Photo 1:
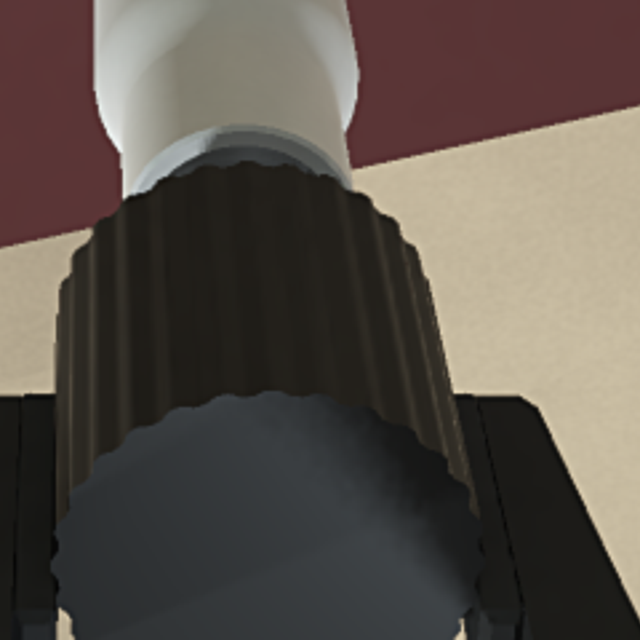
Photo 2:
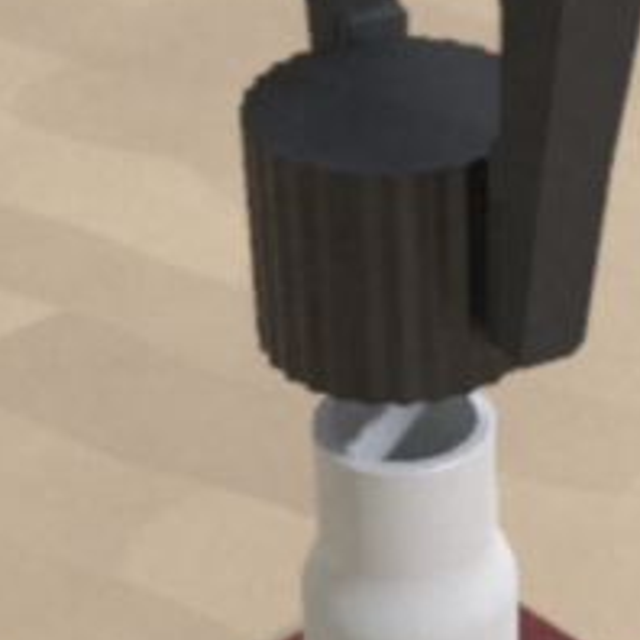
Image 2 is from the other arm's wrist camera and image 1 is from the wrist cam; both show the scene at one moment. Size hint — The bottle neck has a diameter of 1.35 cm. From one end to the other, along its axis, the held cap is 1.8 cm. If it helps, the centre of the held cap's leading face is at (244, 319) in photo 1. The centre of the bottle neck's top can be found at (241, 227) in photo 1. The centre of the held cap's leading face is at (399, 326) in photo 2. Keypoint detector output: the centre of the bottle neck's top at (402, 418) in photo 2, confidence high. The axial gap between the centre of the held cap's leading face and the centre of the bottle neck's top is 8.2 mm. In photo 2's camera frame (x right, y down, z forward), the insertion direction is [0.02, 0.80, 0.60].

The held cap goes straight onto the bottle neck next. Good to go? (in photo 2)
Yes. It's lined up and straight, so push it straight on.
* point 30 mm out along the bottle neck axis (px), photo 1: (282, 638)
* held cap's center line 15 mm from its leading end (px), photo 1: (263, 524)
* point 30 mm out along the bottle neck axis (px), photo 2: (388, 39)
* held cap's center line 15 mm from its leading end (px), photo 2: (392, 135)
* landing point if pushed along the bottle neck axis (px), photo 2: (403, 421)
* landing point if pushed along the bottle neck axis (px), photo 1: (235, 225)
